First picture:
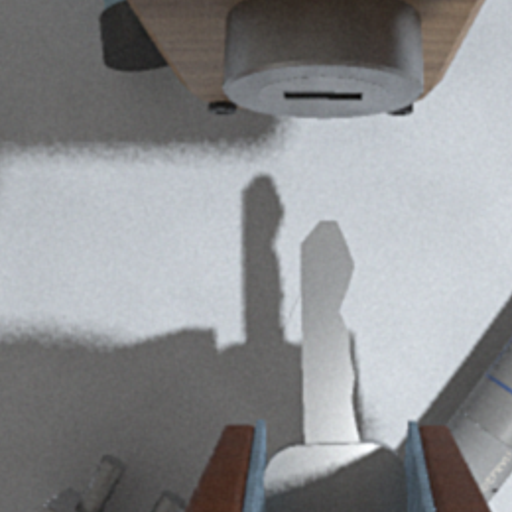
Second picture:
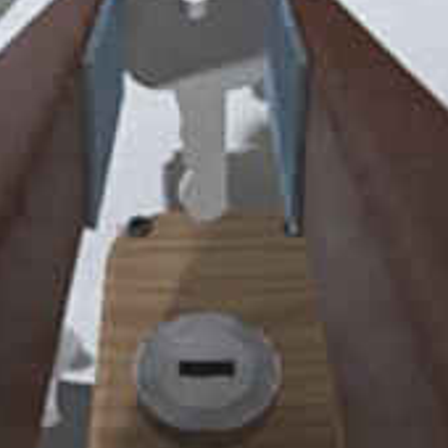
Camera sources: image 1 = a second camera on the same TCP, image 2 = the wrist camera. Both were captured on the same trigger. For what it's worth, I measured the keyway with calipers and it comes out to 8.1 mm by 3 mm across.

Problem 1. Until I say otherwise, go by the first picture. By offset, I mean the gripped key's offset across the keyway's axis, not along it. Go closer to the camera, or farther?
Closer.
